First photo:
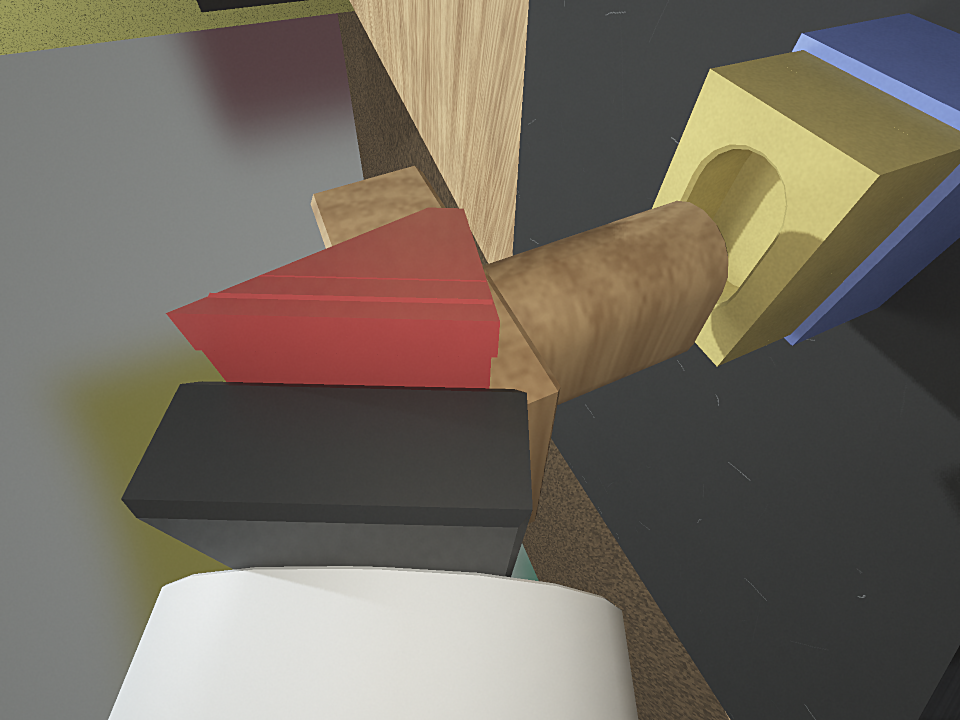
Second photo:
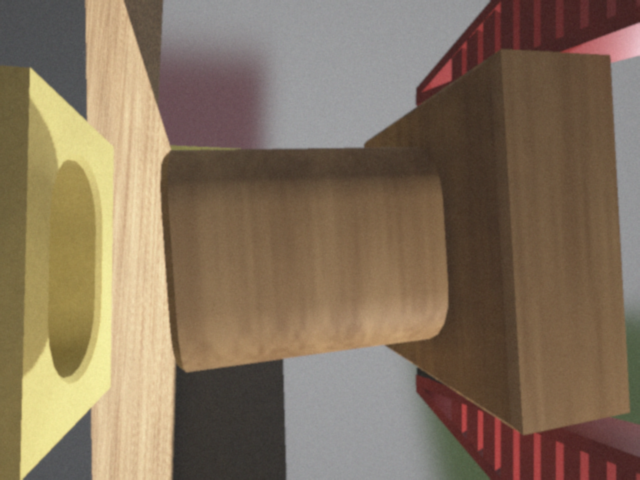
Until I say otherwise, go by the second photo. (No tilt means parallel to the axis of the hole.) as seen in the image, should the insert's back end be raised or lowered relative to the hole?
it should be lowered.

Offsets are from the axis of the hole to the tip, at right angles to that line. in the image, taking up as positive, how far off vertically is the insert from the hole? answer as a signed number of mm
+1 mm

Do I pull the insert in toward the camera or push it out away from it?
Push it out away from the camera, 8 mm.

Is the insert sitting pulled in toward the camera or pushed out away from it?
Pulled in toward the camera, 8 mm.

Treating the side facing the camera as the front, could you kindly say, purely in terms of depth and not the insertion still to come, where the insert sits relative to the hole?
In front of it
